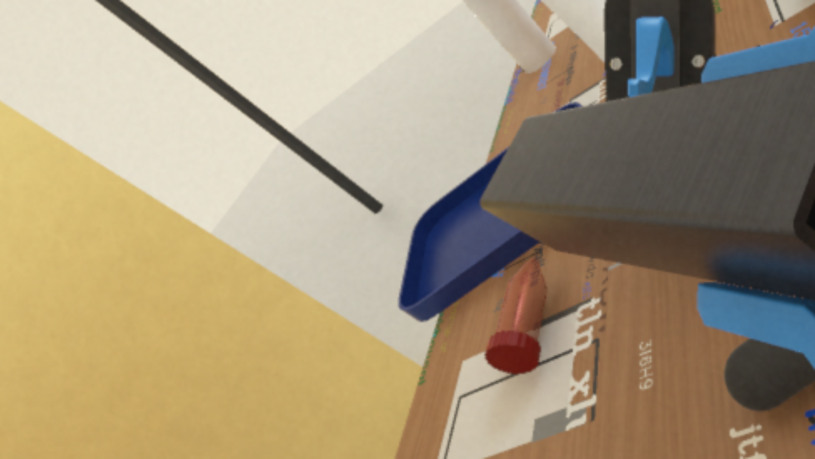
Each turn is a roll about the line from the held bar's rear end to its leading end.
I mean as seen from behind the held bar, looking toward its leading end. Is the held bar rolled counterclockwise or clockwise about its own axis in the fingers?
Clockwise
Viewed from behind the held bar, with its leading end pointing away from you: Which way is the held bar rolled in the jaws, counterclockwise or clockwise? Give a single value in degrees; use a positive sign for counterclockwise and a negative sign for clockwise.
-29
